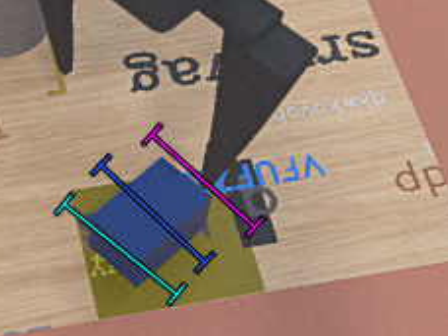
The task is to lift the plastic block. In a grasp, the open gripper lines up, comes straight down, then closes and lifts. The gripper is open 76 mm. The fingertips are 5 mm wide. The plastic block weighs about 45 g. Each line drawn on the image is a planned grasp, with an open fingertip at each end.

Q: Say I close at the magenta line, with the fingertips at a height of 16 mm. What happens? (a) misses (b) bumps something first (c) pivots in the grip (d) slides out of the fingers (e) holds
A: a
